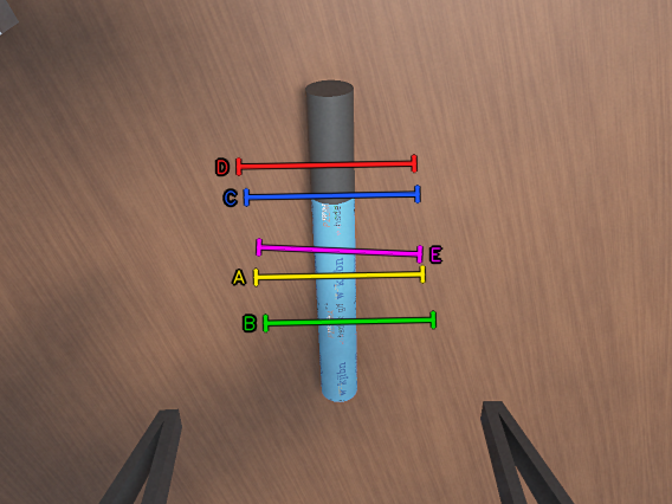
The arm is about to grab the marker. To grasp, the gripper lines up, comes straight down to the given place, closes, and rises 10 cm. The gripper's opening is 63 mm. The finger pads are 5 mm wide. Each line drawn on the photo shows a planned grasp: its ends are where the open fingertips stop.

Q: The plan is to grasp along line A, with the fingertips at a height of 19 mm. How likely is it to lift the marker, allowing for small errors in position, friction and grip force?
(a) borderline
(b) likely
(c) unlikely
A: c
